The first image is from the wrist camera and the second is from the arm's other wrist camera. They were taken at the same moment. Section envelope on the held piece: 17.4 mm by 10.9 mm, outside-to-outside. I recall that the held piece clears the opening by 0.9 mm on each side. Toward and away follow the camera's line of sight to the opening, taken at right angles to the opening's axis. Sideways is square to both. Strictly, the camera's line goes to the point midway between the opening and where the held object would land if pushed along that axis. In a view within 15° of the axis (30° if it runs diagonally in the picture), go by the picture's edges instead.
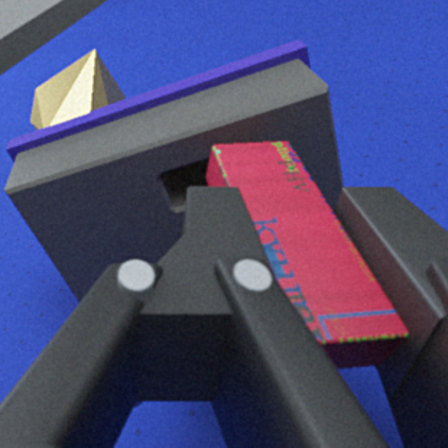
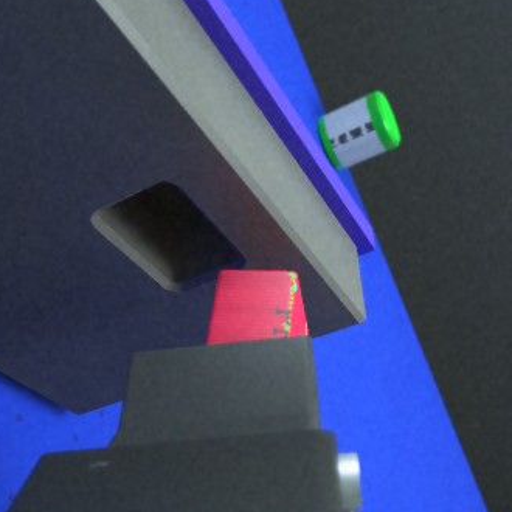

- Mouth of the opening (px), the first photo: (201, 183)
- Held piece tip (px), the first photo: (246, 160)
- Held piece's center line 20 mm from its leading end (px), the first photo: (282, 235)
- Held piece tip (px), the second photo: (266, 303)
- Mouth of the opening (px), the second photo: (171, 242)
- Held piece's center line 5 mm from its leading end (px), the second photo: (262, 332)
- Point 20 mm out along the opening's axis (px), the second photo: (163, 359)
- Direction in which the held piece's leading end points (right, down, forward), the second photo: [0.12, -0.87, 0.48]
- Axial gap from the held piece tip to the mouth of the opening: 7.3 mm
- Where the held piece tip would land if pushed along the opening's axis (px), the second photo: (264, 264)
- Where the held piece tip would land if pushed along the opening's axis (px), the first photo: (237, 142)
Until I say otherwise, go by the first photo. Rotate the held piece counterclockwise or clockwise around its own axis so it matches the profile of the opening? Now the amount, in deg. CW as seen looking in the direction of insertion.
Counterclockwise, 21°
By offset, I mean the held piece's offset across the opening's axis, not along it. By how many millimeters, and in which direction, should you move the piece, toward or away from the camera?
8.6 mm away from the camera
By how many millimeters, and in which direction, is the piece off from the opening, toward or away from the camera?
8.6 mm toward the camera
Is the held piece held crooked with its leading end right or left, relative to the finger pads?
Left
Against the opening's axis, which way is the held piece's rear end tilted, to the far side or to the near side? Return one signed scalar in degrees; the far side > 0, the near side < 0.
+10
